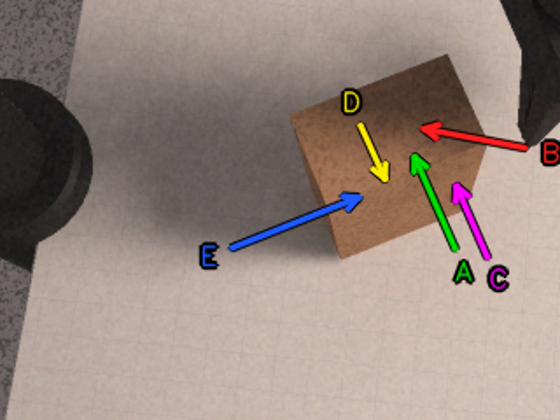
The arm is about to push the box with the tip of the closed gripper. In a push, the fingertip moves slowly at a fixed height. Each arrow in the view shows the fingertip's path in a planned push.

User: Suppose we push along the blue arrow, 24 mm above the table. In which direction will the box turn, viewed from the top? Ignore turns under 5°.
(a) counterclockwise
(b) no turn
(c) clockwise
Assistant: b
